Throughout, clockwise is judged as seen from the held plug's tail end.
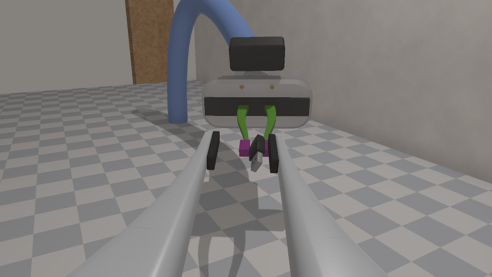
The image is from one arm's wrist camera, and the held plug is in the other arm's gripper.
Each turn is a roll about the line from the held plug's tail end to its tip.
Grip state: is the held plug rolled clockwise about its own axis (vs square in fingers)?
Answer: No
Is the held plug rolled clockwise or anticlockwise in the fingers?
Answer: Anticlockwise
